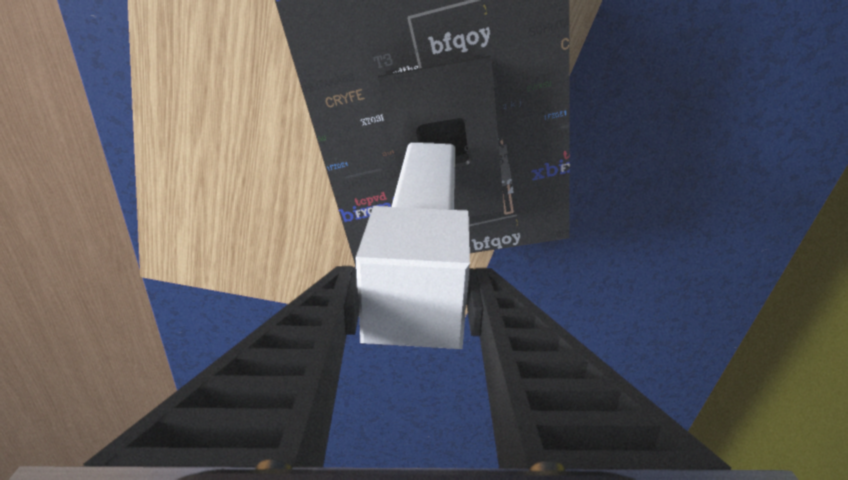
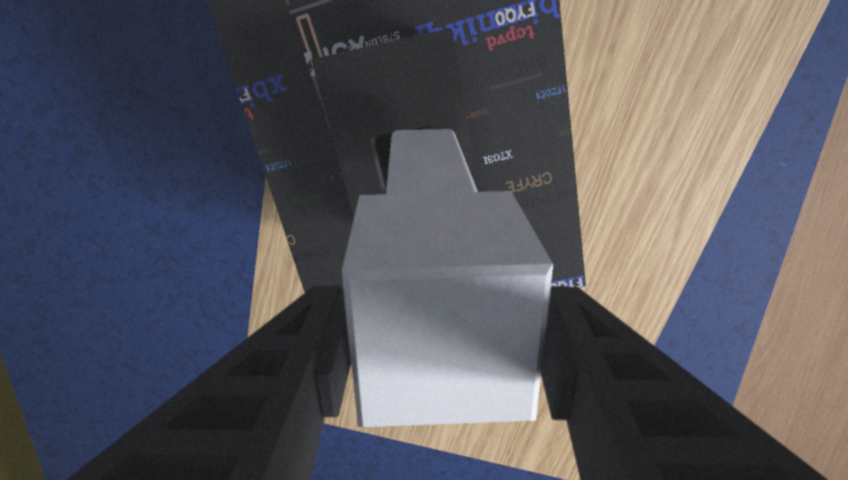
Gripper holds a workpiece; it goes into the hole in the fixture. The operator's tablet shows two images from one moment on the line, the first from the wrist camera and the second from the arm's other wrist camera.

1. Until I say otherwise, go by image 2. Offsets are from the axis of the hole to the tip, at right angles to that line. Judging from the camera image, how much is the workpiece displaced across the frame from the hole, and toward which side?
6 mm toward the right
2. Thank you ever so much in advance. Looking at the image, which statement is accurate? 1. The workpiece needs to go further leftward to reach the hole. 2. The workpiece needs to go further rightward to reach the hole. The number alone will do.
1
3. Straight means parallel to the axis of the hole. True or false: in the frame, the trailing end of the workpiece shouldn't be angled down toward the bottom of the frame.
True
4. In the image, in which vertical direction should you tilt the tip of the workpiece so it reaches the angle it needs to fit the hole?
Down
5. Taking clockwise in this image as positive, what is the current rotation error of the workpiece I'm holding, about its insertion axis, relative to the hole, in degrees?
+11°
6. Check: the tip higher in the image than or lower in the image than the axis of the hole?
Higher
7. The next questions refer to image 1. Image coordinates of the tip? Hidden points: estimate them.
(431, 165)
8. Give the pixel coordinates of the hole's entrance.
(444, 145)
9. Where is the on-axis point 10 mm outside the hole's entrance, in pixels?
(446, 154)
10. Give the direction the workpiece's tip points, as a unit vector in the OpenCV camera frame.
[0.06, -0.50, 0.86]
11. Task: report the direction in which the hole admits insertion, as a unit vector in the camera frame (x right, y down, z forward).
[-0.04, -0.55, 0.83]
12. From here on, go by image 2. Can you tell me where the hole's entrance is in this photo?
(407, 161)
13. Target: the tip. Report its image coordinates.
(423, 159)
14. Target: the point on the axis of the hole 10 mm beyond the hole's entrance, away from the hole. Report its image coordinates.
(404, 168)
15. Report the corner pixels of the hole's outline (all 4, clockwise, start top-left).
(372, 137), (431, 126), (442, 184), (386, 194)
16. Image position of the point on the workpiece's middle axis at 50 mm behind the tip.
(431, 224)
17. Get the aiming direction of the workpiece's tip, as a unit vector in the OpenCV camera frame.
[-0.04, -0.43, 0.90]
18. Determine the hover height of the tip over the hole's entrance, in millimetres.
13 mm
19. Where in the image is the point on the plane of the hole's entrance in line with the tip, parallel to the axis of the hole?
(426, 151)
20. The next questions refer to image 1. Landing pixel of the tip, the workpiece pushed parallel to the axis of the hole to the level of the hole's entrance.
(429, 152)
